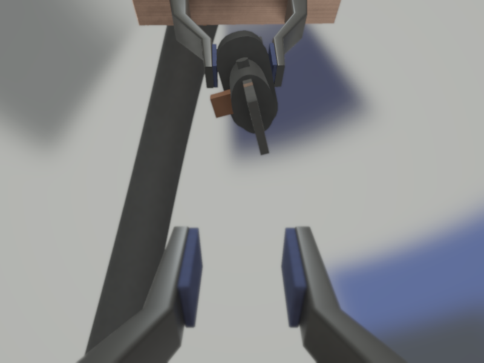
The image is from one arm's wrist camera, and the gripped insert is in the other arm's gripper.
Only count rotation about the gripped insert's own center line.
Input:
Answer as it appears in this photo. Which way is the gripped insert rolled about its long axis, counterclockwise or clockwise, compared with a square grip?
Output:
counterclockwise
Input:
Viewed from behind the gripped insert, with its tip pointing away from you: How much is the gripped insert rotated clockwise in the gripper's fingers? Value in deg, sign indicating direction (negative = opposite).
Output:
14
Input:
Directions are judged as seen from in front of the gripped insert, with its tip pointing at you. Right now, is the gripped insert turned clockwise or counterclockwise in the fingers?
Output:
counterclockwise
